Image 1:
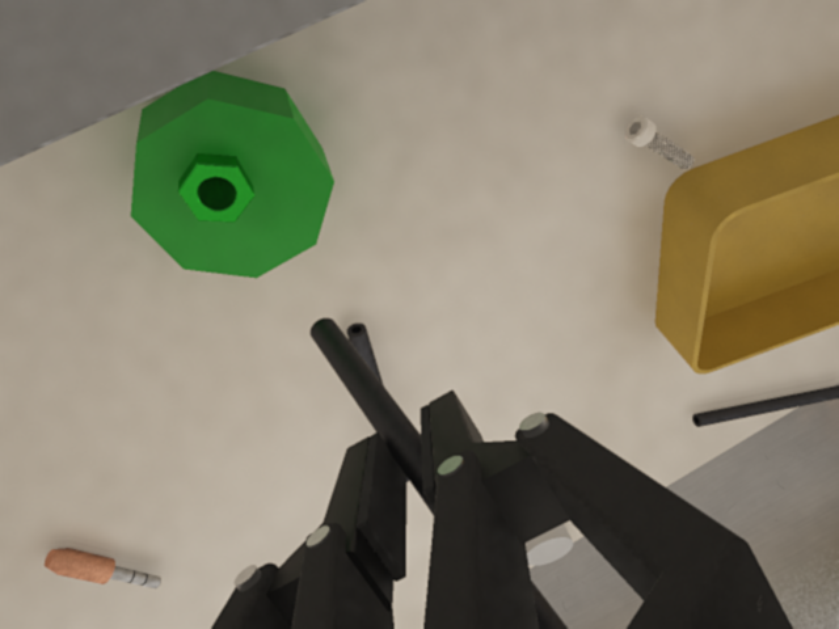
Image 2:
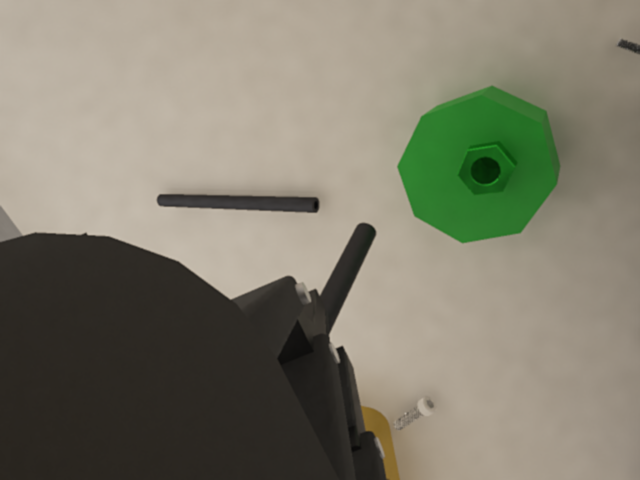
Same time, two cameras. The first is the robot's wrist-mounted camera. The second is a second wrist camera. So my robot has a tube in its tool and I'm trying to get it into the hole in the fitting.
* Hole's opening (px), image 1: (217, 194)
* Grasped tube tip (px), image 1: (323, 329)
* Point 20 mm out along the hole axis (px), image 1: (219, 233)
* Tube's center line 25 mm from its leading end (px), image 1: (359, 380)
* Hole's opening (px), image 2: (484, 171)
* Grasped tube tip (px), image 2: (366, 231)
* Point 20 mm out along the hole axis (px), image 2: (473, 189)
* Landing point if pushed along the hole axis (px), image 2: (386, 209)
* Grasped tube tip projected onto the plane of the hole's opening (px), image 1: (312, 282)
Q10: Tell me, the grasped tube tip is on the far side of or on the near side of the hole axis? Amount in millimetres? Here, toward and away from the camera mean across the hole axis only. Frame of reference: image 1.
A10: 34.6 mm to the far side
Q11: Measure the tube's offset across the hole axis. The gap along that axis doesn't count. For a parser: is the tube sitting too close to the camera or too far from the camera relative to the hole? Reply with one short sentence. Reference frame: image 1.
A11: It is too far from the camera.
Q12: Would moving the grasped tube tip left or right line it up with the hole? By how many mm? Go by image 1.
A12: 23.1 mm left
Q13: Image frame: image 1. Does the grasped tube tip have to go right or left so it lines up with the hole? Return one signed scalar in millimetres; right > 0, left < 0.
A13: -23.1
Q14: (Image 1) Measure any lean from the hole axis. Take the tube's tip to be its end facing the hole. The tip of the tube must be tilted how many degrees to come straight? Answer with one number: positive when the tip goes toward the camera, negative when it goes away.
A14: +5°
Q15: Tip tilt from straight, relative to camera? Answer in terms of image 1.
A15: 5° away from the camera.
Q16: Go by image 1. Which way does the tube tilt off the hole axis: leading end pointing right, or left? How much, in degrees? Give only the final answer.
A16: 14° left
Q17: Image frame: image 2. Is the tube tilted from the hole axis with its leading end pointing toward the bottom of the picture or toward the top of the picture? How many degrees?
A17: 14° up
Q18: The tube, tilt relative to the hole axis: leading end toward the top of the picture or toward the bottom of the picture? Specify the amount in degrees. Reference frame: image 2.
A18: 14° up
